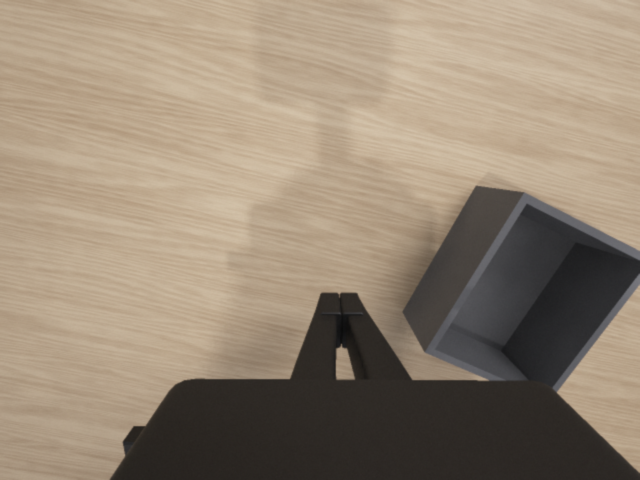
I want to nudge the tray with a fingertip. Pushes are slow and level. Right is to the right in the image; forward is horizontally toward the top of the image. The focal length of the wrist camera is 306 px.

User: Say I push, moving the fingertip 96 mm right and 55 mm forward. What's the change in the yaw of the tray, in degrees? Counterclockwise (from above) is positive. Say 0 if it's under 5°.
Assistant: -21

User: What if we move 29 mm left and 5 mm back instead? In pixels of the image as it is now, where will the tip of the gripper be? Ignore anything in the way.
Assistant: (285, 316)

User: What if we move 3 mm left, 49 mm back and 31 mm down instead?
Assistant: (330, 353)

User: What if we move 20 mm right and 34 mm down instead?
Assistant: (366, 284)
